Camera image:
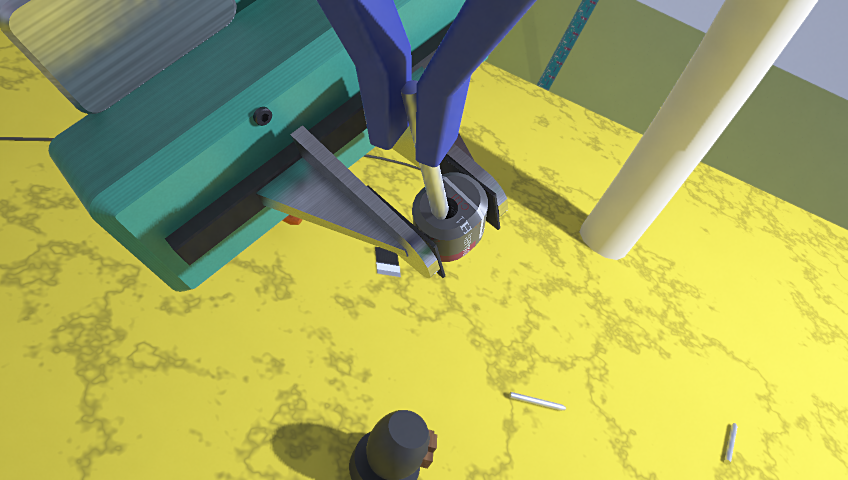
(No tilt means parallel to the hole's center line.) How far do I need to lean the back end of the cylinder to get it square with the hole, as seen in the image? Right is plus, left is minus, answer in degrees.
9°
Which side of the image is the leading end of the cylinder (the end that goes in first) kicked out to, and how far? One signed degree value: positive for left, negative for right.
-9°
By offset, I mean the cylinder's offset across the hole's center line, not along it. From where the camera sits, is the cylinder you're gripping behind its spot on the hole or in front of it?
In front
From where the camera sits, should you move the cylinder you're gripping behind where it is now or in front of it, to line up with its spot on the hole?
Behind
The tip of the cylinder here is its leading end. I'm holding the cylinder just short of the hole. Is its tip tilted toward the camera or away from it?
Toward the camera.
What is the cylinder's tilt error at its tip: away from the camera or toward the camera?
The tip is off by 15° toward the camera.
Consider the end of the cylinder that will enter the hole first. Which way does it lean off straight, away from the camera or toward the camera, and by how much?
Toward the camera, 15°
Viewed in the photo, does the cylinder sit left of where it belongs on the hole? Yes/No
Yes
